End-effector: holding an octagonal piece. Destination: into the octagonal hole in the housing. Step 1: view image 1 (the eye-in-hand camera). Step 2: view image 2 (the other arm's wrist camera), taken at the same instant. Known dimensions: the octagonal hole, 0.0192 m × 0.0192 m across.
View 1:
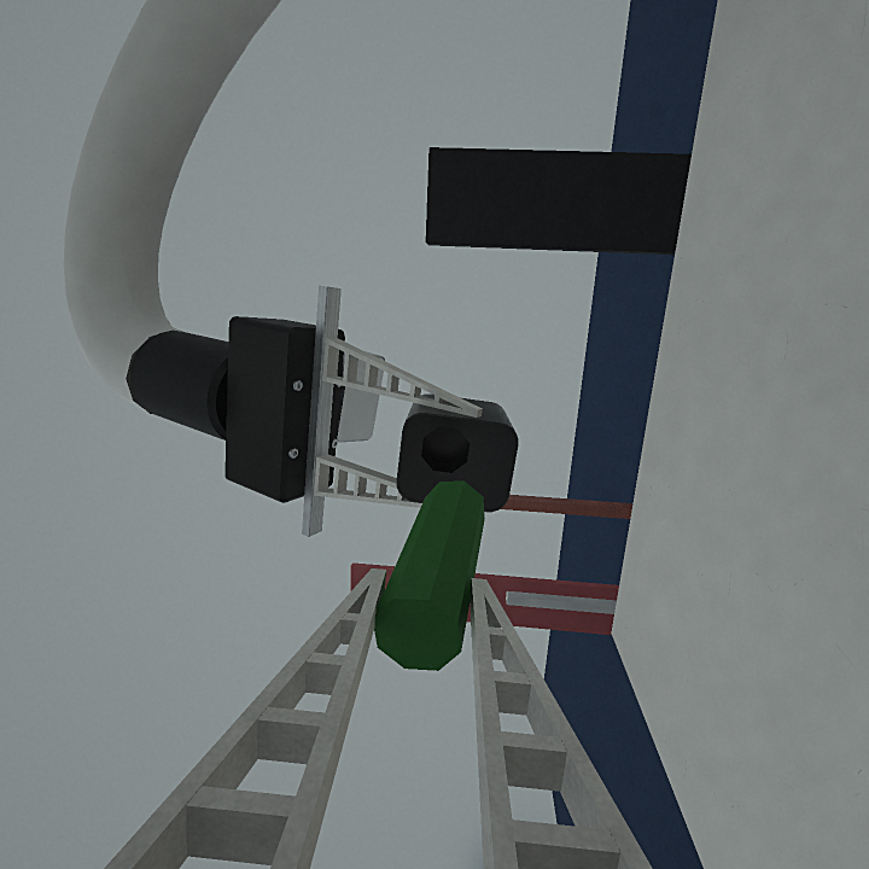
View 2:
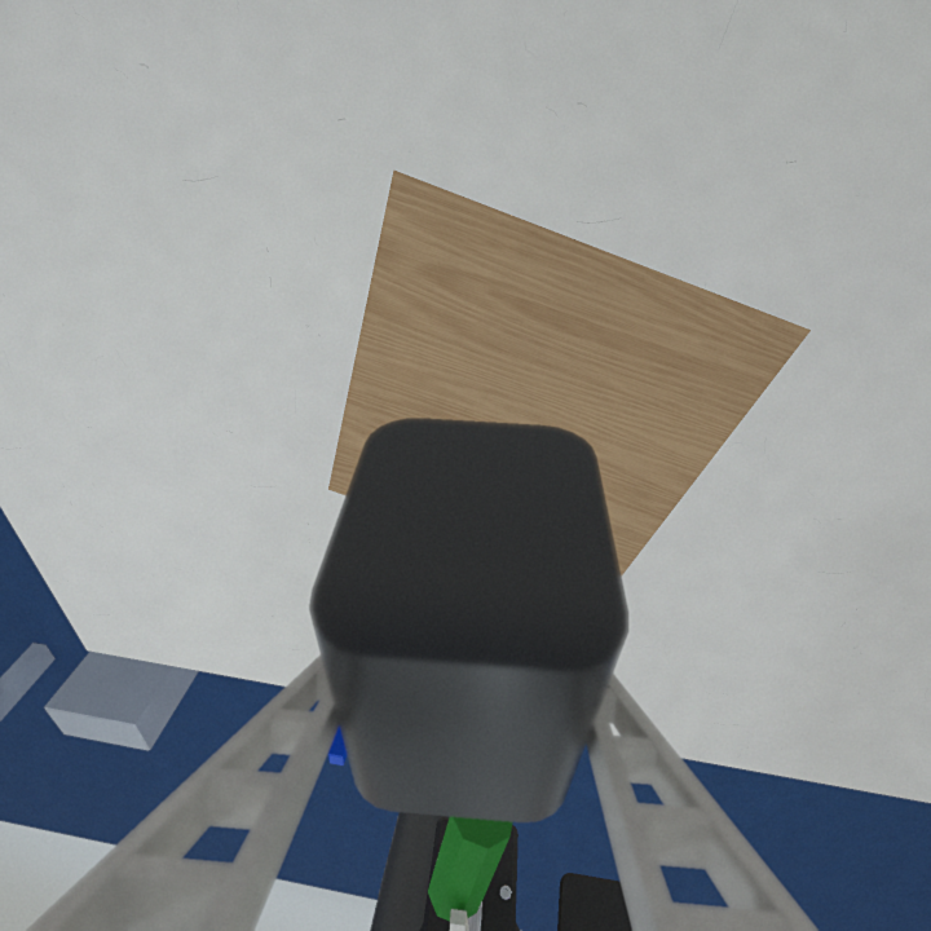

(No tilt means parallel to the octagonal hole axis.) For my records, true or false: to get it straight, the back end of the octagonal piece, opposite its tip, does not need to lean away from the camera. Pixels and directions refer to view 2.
False

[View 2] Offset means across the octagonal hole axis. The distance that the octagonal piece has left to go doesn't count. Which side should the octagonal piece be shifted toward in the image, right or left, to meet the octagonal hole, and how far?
Left, 0.9 mm

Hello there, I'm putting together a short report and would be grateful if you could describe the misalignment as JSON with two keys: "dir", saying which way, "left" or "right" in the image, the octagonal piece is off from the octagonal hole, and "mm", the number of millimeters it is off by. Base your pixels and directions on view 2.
{"dir": "right", "mm": 0.9}

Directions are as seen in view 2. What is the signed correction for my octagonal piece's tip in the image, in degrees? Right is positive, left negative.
-7°

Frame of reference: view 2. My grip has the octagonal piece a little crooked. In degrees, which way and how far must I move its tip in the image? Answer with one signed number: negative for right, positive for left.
7°

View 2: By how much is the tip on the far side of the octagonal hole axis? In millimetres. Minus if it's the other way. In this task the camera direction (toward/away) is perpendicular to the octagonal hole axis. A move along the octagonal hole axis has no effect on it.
3.5

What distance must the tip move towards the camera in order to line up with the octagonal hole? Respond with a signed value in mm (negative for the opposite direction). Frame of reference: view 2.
3.5

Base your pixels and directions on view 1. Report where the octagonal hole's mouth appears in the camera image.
[445, 449]

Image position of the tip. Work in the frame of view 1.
[454, 507]

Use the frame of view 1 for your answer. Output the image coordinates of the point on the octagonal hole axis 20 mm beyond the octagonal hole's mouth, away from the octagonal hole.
[444, 464]

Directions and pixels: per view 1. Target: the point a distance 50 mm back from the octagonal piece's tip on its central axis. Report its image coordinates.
[417, 630]

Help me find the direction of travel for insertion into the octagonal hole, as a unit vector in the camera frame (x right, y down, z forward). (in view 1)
[0.03, -0.24, 0.97]

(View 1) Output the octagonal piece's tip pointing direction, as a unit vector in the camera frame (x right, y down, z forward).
[0.18, -0.34, 0.92]

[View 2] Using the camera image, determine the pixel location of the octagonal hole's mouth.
[491, 711]

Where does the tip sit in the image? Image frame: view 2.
[483, 811]

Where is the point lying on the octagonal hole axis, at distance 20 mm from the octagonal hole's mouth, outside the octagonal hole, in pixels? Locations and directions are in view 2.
[486, 755]

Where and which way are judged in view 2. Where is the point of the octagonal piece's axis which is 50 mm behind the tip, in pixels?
[455, 888]

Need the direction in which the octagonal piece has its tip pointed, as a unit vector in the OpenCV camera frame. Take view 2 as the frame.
[0.16, -0.84, -0.52]

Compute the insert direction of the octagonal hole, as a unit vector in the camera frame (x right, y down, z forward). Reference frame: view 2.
[0.03, -0.78, -0.63]

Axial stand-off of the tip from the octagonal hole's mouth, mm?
63.7 mm

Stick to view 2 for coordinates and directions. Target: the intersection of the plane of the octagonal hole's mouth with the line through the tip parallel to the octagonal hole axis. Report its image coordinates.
[498, 695]

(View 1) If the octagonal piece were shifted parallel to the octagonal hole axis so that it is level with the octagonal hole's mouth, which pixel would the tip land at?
[454, 448]
